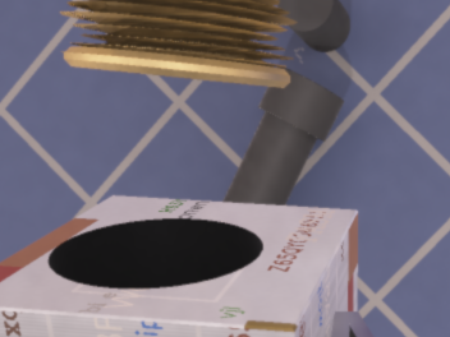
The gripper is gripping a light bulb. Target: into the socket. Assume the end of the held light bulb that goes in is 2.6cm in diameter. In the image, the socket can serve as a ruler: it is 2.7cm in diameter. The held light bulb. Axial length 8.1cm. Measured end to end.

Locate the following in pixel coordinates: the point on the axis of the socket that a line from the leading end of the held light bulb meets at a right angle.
(140, 73)
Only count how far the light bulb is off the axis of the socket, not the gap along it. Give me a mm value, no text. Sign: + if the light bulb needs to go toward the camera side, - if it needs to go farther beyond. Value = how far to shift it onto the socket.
-4
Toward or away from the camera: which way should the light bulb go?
Away from the camera
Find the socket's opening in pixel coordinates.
(159, 249)
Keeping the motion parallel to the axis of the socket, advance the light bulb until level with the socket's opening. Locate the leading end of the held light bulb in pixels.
(197, 257)
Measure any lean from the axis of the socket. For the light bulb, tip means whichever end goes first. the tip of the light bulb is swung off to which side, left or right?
left
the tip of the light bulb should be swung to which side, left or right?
right
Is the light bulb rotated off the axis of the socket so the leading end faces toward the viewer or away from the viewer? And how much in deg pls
7° toward
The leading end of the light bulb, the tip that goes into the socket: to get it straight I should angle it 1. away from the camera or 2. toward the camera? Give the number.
1
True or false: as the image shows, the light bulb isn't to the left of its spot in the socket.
True
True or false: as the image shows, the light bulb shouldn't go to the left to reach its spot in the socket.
False
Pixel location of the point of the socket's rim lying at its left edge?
(48, 256)
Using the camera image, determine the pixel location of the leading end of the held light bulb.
(181, 77)
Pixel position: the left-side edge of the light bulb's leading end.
(72, 66)
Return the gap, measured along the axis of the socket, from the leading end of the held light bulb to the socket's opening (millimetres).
22
